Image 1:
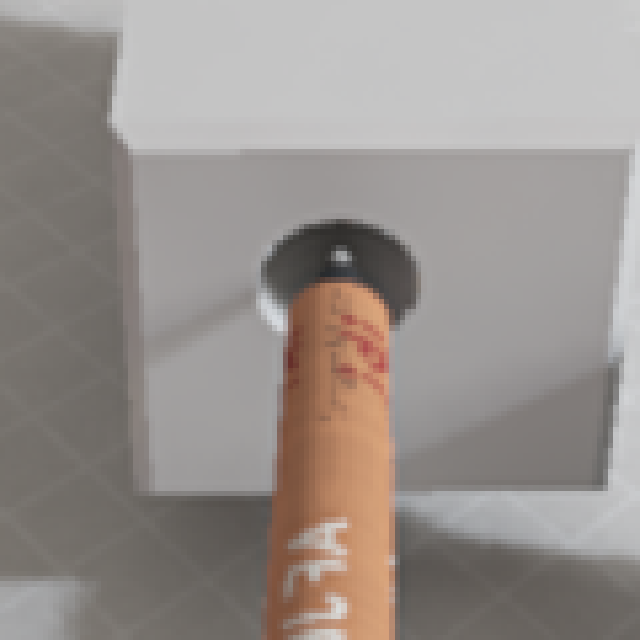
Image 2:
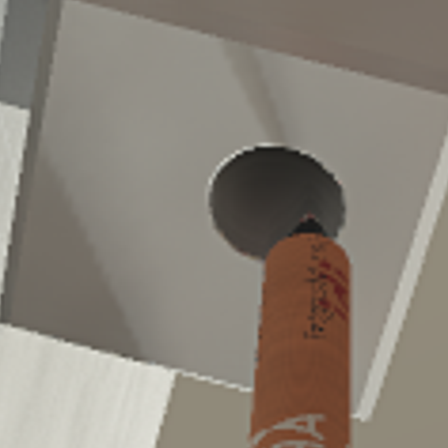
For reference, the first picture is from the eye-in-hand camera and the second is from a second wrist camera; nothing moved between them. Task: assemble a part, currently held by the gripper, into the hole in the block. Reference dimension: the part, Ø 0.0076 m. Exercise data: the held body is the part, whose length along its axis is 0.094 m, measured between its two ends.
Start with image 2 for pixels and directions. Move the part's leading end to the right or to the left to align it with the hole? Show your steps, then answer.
Leading end at (309,216), hole at (276,206)
Gap along the axis ≈ 0.2 mm
Pushed straight in, it lands at (310,215)
Its miss has a component of 35.1 px to the right
Scale that way ≈ 10.78 px/mm
Offset = 35.1 / 10.78 = 3.3 mm
Answer: left
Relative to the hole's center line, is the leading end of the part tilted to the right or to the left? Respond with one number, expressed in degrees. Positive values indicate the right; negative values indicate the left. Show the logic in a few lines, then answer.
Leading end at (309,216)
30 mm back along its center line: (301,413)
If it were straight, that would be at (263,419)
The difference has a component of 35.0 px to the right
At about 13.07 px/mm, that's 35.0 / 13.07 = 2.7 mm
Its tail end leans asin(2.7 / 30) = 5° that way, so its leading end points to the left
Answer: -5
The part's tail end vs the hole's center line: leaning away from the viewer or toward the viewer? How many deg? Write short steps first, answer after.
If it were straight, the part would be seen about 33° from end-on
It's seen about 31° from end-on
Its tail end leans 33 - 31 = 2° toward the viewer, so its leading end points away from the viewer
Answer: toward, 2°
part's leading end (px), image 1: (339,254)
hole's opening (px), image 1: (338,285)
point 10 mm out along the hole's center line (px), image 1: (342,371)
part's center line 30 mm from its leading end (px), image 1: (331,515)
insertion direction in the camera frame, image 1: [-0.01, -0.54, 0.84]
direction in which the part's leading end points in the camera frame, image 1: [0.04, -0.46, 0.89]
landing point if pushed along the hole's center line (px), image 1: (339,253)
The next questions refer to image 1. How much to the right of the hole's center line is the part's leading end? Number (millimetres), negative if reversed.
0.2
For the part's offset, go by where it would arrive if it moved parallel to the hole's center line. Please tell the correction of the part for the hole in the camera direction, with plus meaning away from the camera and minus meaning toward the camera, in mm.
+3.3 mm
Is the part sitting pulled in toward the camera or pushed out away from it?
Pulled in toward the camera, 3.3 mm.
